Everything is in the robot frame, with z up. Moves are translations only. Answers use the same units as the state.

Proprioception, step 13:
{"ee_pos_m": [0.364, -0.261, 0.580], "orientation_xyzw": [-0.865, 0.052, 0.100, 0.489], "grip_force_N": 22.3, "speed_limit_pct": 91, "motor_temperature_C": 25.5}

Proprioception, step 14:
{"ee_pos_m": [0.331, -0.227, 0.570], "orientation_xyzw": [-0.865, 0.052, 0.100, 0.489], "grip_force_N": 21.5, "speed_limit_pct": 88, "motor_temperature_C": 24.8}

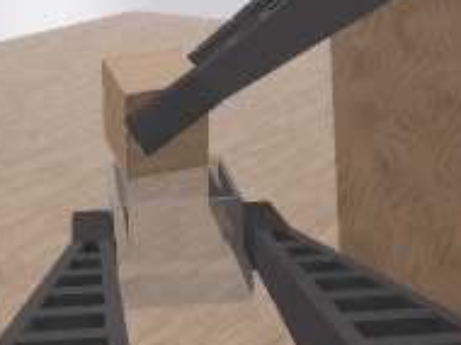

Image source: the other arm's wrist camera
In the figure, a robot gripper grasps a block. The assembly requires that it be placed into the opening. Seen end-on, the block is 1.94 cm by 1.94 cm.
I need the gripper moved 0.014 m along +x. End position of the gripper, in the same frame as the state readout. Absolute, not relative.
[0.345, -0.227, 0.570]
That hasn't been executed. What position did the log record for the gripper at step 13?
[0.364, -0.261, 0.580]
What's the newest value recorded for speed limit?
88%
